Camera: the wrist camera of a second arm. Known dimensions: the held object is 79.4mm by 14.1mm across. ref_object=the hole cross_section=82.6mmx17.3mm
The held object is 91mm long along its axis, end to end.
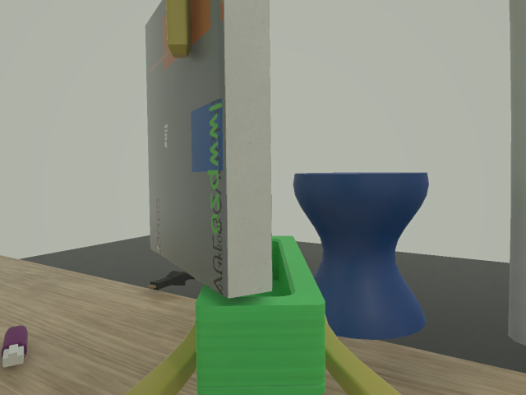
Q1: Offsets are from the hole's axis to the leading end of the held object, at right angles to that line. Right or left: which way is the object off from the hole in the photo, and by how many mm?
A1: Left, 21.9 mm
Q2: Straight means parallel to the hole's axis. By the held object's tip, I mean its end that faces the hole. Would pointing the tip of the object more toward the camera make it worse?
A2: Yes
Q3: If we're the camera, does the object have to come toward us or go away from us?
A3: away from us
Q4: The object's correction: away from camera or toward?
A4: Away from the camera.
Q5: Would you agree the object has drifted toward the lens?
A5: Yes
